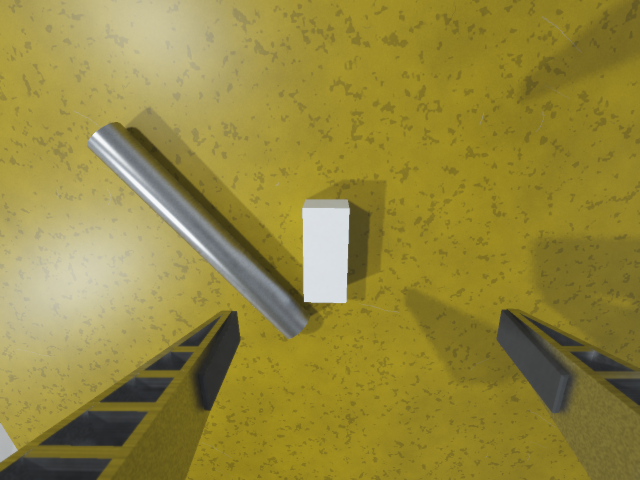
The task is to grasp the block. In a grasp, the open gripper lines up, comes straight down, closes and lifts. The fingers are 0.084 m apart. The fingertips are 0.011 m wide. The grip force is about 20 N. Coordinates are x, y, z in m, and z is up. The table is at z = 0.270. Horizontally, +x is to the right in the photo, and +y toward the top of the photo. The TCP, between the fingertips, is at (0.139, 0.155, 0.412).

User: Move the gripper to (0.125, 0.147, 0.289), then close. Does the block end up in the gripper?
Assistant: Yes

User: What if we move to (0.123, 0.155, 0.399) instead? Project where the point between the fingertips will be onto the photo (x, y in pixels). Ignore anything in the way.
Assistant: (320, 303)

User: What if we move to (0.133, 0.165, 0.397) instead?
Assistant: (348, 278)
